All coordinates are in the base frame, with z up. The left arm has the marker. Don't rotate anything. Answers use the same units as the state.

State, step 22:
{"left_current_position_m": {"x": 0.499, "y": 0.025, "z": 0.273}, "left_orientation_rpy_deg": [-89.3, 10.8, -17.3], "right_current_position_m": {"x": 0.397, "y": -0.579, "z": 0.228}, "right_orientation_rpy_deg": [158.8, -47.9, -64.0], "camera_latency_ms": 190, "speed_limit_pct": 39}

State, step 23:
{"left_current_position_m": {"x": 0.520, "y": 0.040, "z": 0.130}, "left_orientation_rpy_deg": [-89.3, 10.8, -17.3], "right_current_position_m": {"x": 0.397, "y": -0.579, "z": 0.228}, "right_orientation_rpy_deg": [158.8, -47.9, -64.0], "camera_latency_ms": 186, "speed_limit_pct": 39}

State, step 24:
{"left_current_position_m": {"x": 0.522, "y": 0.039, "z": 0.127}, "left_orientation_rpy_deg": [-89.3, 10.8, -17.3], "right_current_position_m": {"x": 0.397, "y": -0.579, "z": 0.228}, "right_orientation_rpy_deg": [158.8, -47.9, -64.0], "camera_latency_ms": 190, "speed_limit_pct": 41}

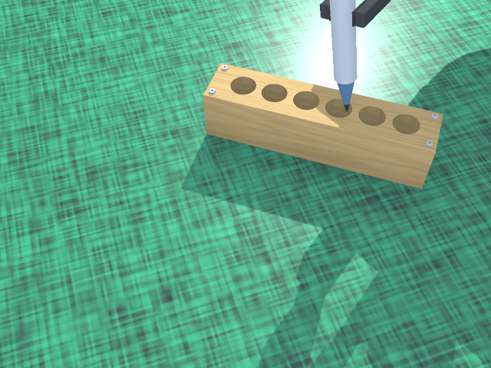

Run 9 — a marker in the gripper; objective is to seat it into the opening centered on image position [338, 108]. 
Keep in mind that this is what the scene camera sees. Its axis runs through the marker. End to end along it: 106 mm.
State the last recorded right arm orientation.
[158.8, -47.9, -64.0]

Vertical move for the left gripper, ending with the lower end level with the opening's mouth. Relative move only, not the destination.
{"x": 0.000, "y": 0.000, "z": -0.005}
